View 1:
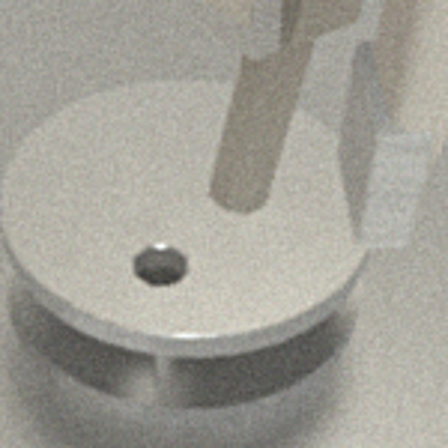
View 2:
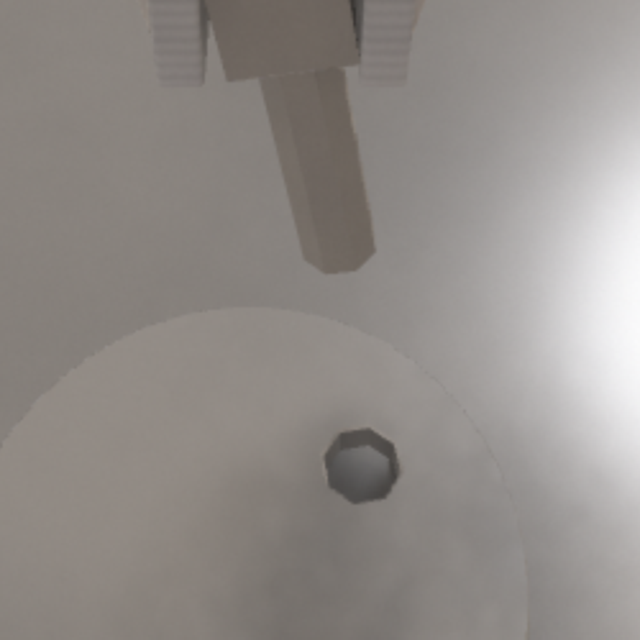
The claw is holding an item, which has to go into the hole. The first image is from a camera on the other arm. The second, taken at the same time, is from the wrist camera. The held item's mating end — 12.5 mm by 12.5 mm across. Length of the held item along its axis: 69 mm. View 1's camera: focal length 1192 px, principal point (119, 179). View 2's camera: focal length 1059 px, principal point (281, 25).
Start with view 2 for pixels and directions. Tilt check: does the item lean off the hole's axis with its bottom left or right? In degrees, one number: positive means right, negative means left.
7.4
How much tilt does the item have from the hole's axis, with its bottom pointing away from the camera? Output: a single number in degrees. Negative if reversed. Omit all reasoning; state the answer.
-3.7
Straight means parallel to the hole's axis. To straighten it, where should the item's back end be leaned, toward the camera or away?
It should be leaned toward the camera.
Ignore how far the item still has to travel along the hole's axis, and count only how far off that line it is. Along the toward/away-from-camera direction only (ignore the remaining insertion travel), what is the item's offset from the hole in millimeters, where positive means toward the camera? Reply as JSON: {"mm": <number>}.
{"mm": -21}
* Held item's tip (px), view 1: (236, 195)
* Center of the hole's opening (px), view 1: (160, 265)
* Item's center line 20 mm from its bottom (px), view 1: (256, 124)
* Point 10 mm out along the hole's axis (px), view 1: (161, 236)
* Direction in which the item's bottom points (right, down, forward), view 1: [-0.14, 0.75, 0.64]
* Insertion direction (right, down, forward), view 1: [0.00, 0.74, 0.67]
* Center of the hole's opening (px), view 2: (361, 463)
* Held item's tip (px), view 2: (339, 245)
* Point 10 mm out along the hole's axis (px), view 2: (361, 436)
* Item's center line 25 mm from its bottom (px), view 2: (317, 143)
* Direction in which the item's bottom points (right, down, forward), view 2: [0.17, 0.78, 0.60]
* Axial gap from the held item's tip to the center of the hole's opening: 38 mm
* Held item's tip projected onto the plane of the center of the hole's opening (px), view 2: (341, 359)
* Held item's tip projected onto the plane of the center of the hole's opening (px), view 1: (226, 308)
